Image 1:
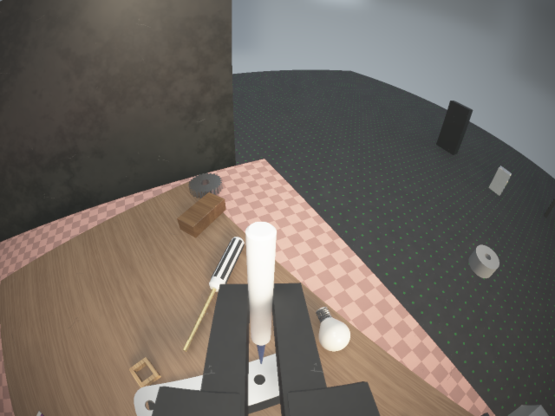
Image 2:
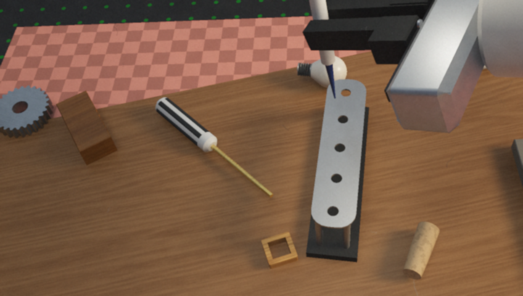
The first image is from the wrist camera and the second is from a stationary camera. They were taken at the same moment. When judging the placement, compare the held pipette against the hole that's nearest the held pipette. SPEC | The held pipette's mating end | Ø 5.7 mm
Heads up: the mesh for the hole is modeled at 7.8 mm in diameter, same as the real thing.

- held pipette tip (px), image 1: [261, 363]
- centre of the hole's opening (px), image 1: [259, 379]
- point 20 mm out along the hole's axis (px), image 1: [258, 373]
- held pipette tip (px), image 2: [334, 98]
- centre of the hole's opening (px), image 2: [342, 119]
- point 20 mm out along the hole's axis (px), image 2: [343, 101]
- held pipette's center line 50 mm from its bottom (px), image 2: [325, 44]
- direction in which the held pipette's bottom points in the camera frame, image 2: [0.22, 0.65, 0.73]
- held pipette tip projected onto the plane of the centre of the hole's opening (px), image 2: [334, 114]
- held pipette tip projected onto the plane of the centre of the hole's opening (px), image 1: [261, 369]
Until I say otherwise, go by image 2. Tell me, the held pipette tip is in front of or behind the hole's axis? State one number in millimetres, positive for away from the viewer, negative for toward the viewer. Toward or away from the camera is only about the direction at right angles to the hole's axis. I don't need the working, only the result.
4.3
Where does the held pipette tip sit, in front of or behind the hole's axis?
behind
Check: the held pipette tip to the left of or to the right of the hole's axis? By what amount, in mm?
left, 6.0 mm
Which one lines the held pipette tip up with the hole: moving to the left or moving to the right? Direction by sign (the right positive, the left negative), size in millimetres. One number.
6.0
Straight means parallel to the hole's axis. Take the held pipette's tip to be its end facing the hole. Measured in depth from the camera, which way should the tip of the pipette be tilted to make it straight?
Away from the camera
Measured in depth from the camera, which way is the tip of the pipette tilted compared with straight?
Toward the camera
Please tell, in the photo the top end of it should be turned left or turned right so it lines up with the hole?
right
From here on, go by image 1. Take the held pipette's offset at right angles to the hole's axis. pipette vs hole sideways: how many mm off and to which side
1.2 mm, right
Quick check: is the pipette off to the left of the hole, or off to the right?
It's off to the right.
